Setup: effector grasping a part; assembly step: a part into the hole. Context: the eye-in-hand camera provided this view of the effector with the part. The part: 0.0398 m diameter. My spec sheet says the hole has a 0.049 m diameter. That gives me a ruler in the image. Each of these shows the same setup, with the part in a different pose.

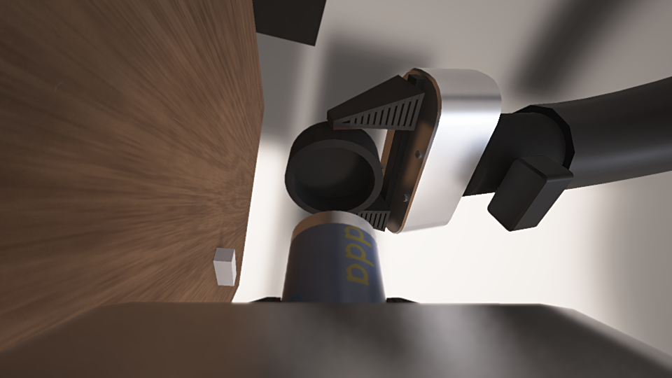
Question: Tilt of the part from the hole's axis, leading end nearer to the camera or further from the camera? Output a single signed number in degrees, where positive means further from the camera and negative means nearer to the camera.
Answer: 0.0

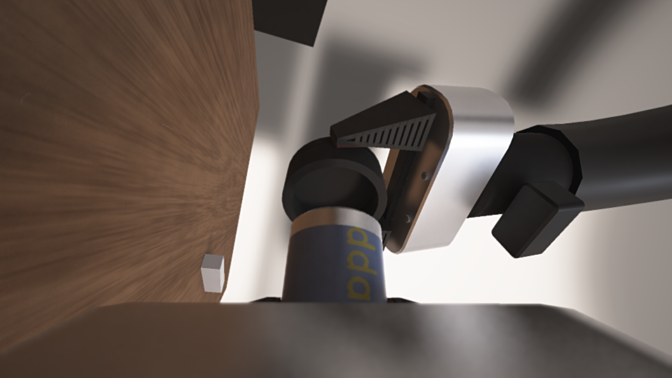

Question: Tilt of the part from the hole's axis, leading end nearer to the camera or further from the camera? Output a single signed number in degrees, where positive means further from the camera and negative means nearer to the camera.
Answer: -15.6

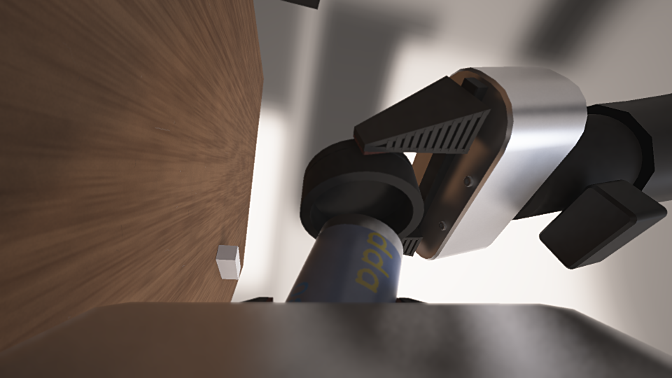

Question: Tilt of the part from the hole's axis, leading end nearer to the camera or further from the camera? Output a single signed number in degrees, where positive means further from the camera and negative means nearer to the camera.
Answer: 11.6

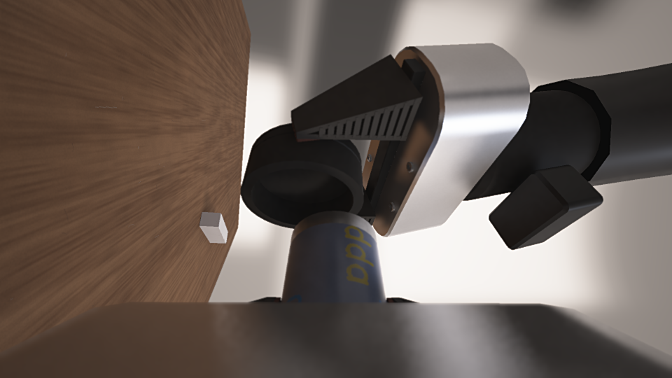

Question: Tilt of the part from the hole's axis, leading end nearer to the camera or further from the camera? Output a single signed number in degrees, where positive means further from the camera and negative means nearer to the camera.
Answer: 14.7

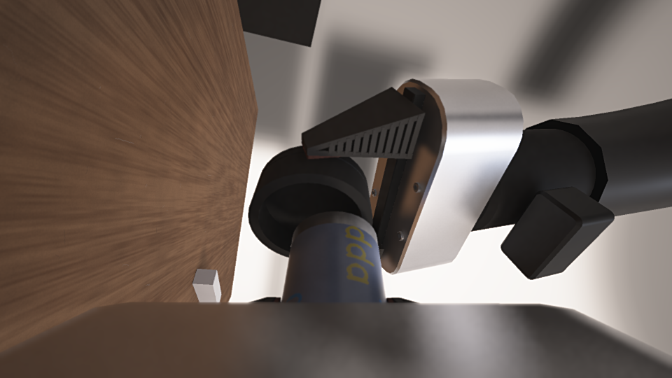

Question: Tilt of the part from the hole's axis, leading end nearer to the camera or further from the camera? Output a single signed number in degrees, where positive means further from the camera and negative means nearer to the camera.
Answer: 1.3

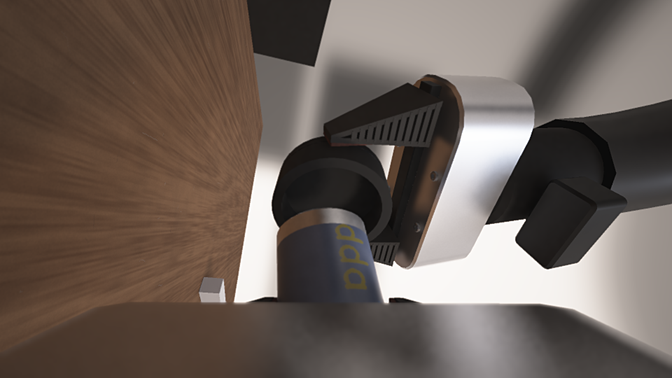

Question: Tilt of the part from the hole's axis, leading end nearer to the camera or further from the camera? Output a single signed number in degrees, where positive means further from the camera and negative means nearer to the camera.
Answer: -13.8

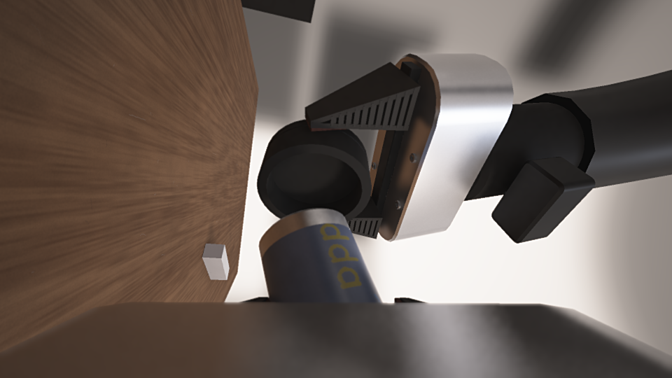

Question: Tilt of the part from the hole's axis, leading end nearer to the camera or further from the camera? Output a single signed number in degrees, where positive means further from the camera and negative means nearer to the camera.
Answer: -6.6
